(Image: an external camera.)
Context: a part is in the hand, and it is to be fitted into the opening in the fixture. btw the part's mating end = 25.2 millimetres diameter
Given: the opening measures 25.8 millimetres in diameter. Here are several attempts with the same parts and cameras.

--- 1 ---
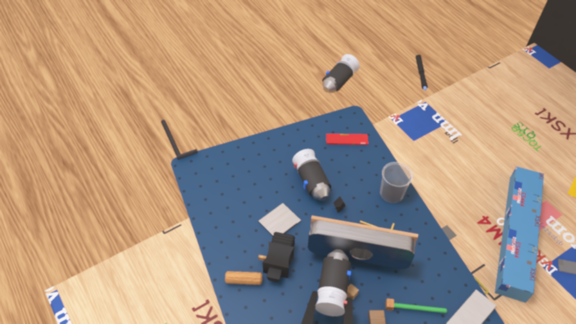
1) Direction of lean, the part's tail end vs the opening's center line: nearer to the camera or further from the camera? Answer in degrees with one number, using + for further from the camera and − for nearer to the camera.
-1
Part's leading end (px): (338, 251)
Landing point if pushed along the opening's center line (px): (339, 250)

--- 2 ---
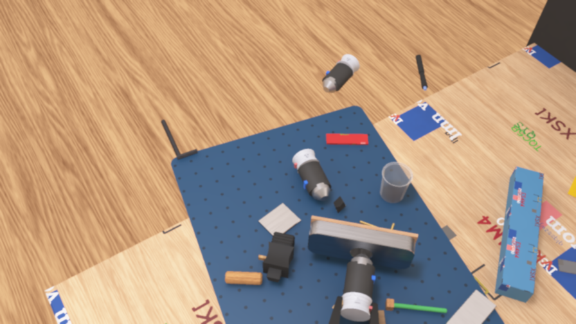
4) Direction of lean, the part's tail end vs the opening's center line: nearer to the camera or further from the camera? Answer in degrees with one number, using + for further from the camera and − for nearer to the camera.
0
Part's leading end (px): (362, 256)
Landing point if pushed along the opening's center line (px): (362, 254)

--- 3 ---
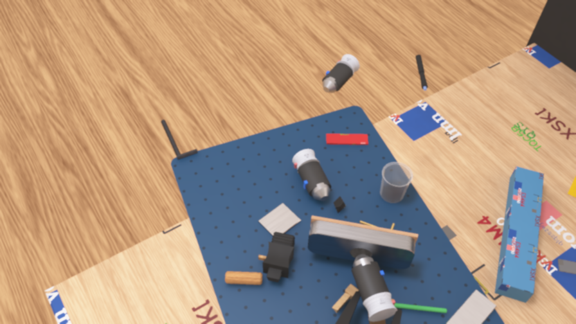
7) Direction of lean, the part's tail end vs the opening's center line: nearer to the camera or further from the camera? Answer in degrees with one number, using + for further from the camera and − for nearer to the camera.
3
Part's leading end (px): (360, 256)
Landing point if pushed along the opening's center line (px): (360, 254)

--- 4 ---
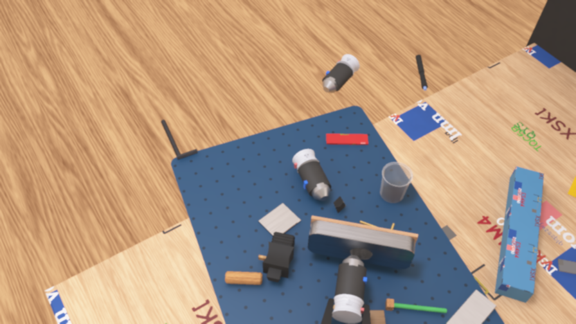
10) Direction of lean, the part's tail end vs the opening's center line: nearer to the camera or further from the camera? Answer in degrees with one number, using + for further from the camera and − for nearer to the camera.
0
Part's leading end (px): (353, 257)
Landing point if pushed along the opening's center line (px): (354, 252)

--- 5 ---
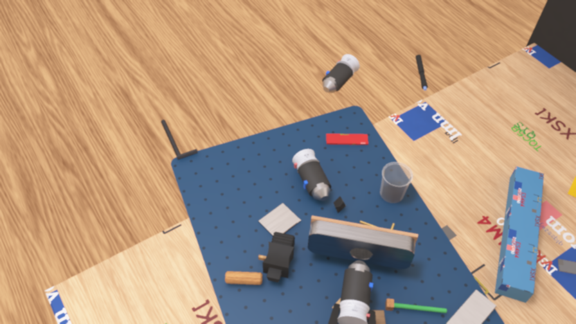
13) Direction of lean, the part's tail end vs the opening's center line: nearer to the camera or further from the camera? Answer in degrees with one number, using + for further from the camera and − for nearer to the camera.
0
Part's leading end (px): (360, 262)
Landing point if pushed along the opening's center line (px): (361, 253)

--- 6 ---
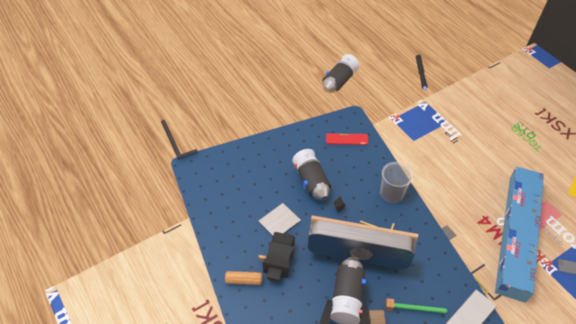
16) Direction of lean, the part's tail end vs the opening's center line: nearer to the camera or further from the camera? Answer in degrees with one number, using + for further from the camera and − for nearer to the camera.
0
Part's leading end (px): (353, 259)
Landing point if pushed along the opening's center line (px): (353, 252)

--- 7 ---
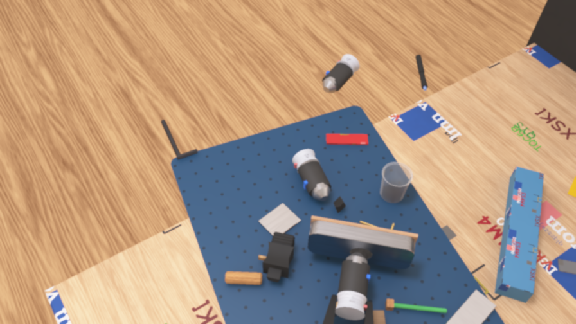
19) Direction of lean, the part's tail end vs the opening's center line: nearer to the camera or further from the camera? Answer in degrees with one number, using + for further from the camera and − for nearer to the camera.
0
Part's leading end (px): (357, 254)
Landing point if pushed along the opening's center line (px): (357, 252)

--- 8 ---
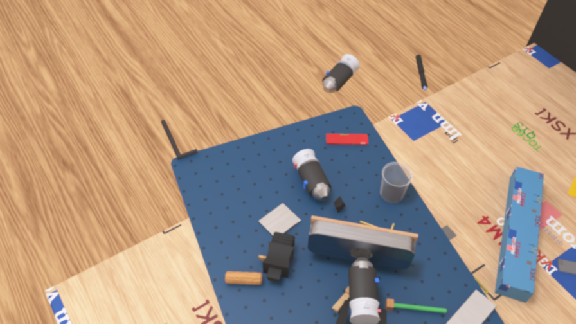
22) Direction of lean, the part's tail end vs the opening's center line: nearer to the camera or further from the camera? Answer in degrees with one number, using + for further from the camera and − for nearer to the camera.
1
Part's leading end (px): (361, 259)
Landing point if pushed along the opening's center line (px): (362, 254)
